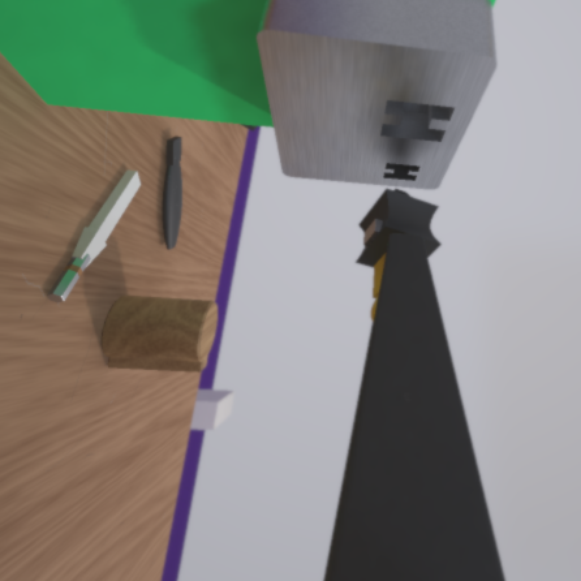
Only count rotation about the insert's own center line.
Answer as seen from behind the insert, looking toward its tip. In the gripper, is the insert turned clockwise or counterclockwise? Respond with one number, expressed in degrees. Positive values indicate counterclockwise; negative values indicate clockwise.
-20

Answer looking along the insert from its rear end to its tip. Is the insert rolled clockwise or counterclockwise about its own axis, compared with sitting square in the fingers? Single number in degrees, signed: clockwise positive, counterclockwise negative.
20
